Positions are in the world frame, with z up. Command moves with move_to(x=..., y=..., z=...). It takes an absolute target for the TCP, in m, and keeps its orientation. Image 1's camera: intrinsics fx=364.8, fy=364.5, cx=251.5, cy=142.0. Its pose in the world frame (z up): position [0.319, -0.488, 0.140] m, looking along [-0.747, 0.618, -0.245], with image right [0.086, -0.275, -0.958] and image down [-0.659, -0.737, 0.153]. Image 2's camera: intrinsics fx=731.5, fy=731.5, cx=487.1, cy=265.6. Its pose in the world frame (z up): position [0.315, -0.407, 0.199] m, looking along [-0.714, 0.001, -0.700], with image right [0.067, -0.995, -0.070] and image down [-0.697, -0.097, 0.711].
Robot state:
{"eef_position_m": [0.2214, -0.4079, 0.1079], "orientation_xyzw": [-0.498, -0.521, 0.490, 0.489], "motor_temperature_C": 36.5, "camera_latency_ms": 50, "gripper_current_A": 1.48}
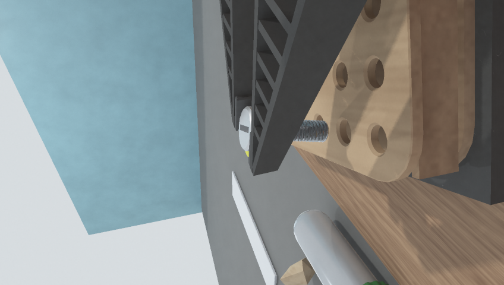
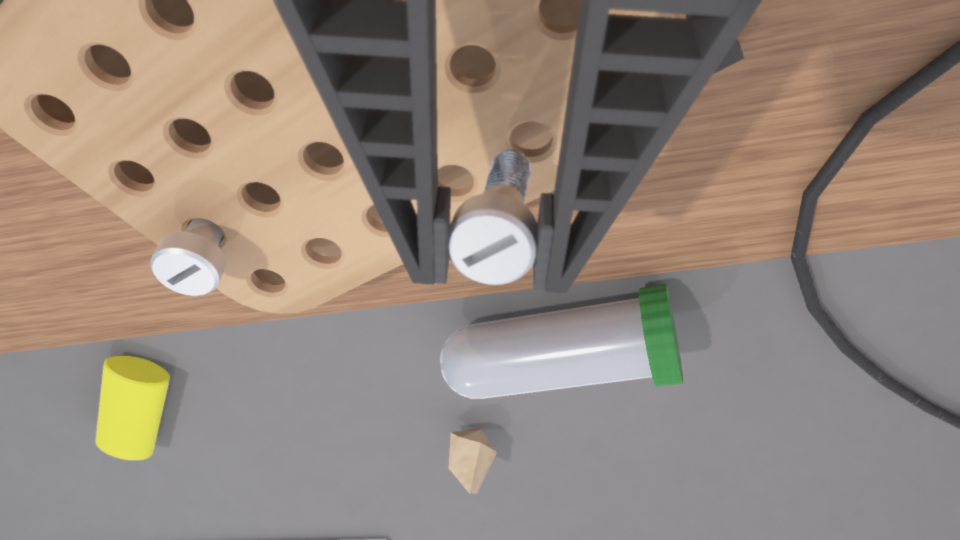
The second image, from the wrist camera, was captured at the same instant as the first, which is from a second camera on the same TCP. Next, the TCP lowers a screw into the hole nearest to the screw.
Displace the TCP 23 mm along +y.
move_to(x=0.2214, y=-0.3849, z=0.1079)

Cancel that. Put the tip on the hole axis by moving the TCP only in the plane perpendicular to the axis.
move_to(x=0.2236, y=-0.4114, z=0.1079)
